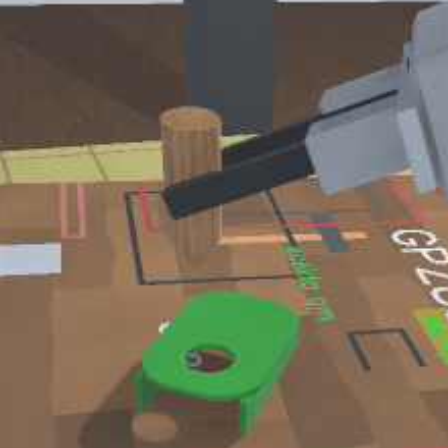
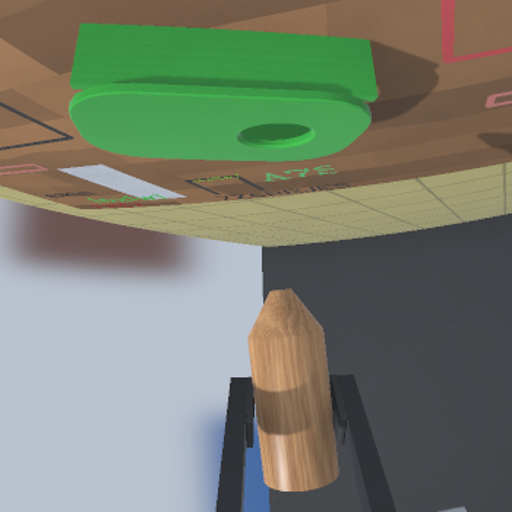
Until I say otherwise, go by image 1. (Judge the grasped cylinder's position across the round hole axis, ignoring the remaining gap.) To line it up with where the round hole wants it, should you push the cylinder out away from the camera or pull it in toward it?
Pull in
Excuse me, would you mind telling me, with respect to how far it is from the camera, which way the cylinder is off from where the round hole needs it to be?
Too far from the camera
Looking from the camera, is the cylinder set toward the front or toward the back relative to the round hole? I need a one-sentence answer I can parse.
It is set toward the back.
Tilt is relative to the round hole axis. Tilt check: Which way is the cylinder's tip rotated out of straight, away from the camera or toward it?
The tip is rotated 4.1° away from the camera.
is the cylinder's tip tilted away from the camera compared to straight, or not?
yes
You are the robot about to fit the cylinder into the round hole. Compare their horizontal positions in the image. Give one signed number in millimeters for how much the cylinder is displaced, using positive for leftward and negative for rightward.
+4.7 mm
